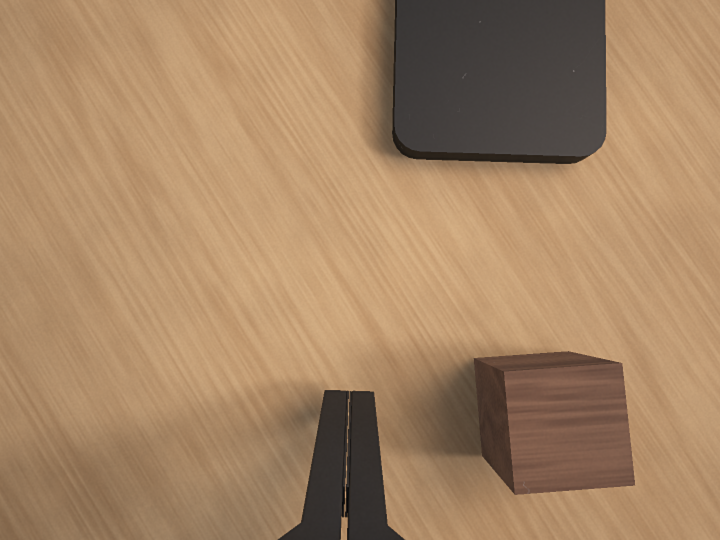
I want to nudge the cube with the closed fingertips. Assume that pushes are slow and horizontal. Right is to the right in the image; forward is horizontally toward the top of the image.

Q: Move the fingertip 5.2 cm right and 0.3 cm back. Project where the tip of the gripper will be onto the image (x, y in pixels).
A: (507, 412)

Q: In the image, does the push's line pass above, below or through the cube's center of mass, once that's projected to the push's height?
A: Through it

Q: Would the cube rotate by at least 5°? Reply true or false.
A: false
